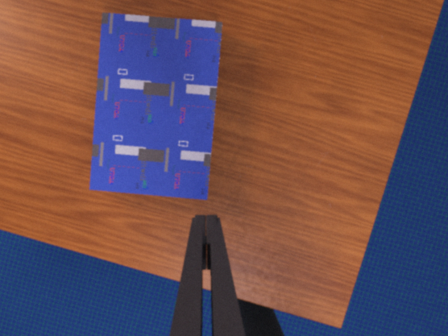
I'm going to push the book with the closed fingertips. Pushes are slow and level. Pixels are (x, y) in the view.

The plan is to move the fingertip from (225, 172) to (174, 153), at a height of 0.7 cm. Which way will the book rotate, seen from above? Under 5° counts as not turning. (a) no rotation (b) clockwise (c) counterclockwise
b
